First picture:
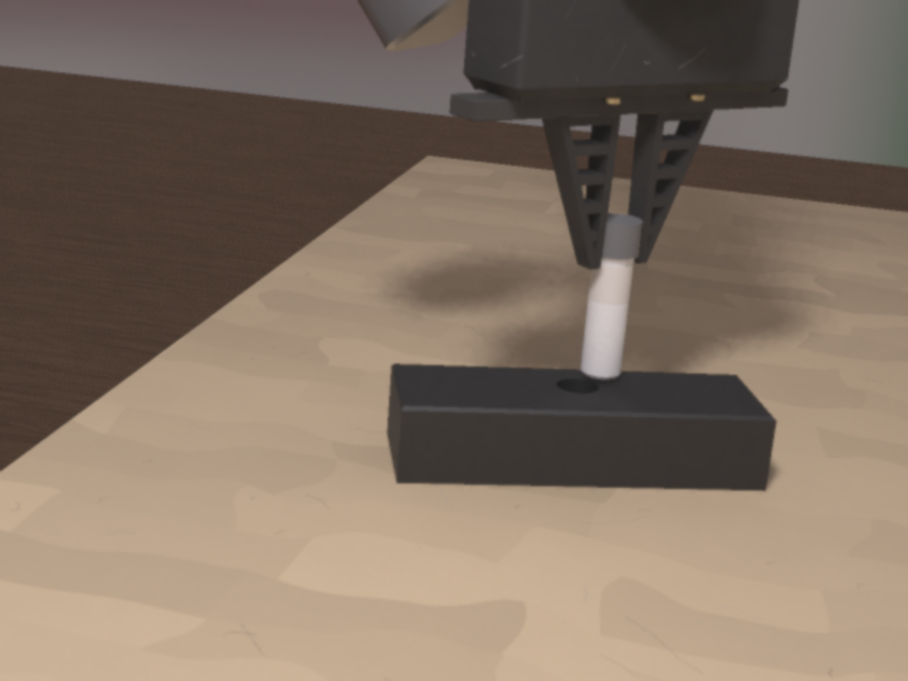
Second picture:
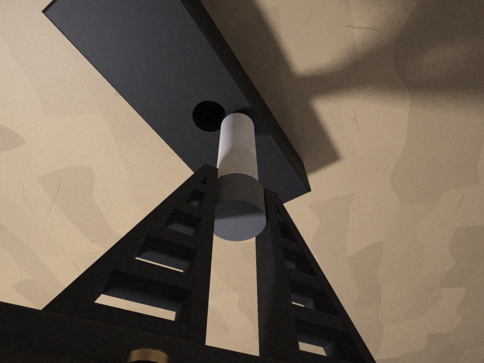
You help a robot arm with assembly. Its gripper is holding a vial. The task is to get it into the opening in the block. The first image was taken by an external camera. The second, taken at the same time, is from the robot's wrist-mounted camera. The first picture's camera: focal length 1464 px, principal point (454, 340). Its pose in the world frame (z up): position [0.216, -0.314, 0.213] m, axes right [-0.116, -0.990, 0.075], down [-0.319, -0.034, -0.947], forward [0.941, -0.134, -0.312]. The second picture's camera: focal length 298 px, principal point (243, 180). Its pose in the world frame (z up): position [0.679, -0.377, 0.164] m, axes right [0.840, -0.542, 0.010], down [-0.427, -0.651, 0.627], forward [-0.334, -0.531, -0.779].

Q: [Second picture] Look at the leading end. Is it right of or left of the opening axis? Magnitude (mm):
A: 11 mm right

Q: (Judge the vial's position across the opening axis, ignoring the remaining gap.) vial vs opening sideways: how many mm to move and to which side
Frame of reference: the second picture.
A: 11 mm, left

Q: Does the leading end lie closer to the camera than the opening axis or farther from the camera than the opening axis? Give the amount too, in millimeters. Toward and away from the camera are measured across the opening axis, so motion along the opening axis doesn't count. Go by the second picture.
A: 2 mm farther

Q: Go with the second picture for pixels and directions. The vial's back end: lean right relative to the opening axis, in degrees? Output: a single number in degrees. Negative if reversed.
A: 0
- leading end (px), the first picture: (600, 373)
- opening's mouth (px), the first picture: (577, 386)
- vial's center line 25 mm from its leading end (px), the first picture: (608, 298)
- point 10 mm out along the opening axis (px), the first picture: (580, 356)
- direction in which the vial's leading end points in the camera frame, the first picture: [-0.07, 0.95, 0.31]
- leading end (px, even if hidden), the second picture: (237, 126)
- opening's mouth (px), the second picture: (209, 116)
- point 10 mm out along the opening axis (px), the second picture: (207, 129)
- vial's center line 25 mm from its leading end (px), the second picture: (237, 164)
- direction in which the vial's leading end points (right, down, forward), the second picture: [-0.01, -0.63, 0.78]
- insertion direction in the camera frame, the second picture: [-0.01, -0.63, 0.78]
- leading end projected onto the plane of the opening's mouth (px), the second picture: (237, 124)
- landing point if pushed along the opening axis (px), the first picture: (599, 378)
